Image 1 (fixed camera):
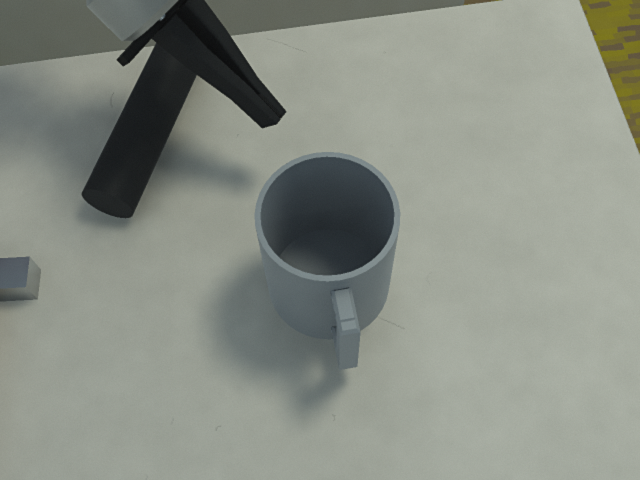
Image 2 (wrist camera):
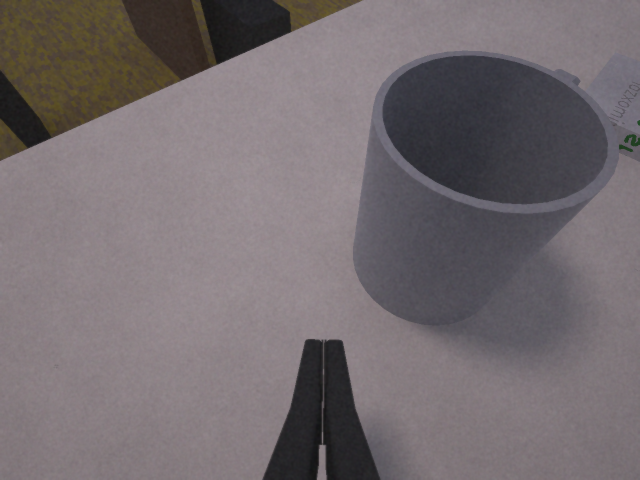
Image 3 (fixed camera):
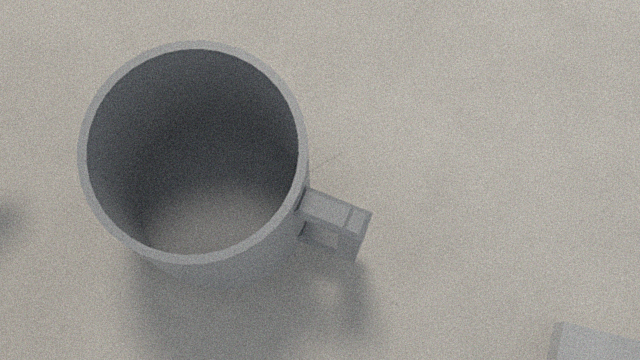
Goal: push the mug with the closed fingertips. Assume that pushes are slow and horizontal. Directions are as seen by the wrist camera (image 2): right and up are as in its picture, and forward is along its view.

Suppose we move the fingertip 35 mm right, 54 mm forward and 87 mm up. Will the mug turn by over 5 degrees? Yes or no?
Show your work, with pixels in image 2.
The push goes from (323, 367) to (395, 150).
In image 2, it goes mostly up.
The center of mass is at (451, 207). Projected to the push's height, it's at (465, 180).
The push's line passes left of the center of mass.
Pushing up, left of the center of mass, turns it clockwise.
Answer: Yes

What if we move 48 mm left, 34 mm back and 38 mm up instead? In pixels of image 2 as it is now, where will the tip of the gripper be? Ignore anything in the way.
(130, 260)

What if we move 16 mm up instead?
(323, 320)
